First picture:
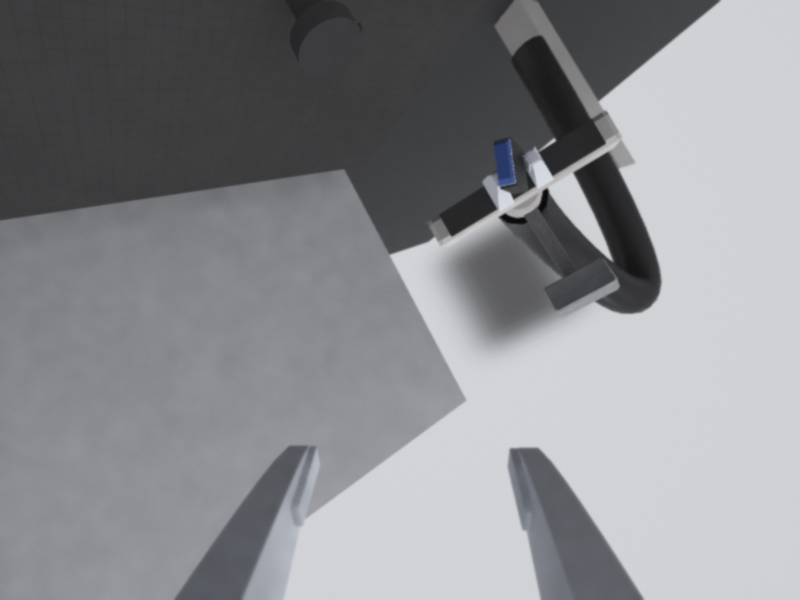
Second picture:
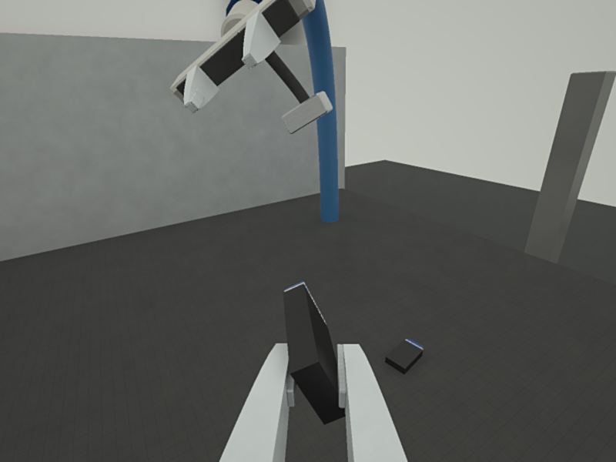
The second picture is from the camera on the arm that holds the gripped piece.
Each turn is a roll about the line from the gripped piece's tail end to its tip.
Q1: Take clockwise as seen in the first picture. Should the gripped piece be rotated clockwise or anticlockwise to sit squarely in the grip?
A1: anticlockwise
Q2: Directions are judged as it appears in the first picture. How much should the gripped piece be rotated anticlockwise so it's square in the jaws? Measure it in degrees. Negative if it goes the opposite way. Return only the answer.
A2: 22
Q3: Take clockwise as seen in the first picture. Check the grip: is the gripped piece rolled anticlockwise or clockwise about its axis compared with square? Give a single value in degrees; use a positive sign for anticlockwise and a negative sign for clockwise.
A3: -22
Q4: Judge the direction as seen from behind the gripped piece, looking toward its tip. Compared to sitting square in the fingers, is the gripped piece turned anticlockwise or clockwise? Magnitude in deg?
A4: anticlockwise, 22°
